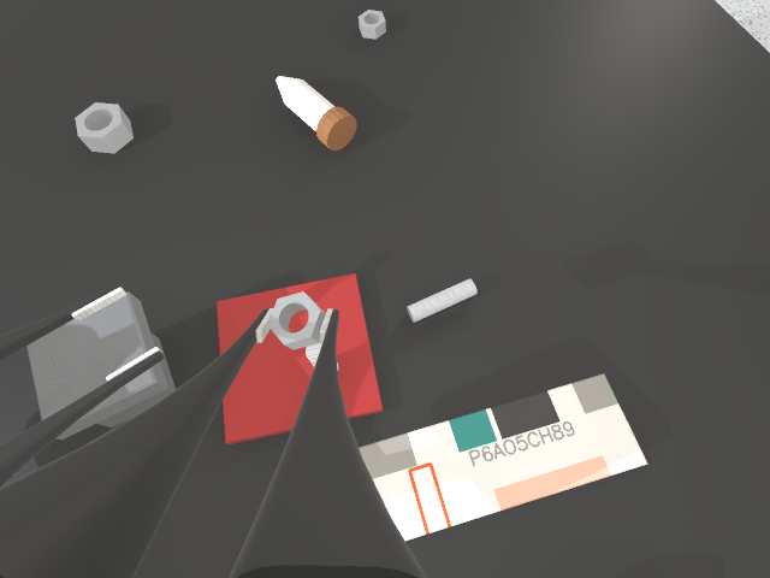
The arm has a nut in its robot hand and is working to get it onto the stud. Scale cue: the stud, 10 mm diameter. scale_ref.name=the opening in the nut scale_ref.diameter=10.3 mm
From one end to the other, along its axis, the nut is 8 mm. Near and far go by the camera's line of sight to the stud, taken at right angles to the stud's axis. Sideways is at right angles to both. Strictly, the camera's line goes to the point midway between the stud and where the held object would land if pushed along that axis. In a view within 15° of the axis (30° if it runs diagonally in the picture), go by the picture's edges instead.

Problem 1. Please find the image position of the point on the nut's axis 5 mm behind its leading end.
(297, 320)
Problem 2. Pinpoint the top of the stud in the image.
(317, 350)
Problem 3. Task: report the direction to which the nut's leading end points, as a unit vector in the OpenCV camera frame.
[0.20, 0.33, 0.92]
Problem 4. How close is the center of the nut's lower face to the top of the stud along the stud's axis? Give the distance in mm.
33.6 mm
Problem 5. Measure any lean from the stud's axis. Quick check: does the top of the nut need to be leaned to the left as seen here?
No.
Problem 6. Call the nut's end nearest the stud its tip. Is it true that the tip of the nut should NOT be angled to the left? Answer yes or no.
no
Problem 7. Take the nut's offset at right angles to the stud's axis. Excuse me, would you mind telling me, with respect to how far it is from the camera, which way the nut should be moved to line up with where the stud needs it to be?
Farther from the camera
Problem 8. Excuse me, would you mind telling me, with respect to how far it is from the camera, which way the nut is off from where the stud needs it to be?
Too near the camera
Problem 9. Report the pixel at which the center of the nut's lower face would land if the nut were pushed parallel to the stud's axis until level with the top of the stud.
(319, 352)
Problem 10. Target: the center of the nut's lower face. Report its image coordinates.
(303, 324)
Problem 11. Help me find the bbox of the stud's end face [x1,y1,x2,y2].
[305, 339, 328, 361]
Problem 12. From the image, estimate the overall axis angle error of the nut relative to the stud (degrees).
10 degrees
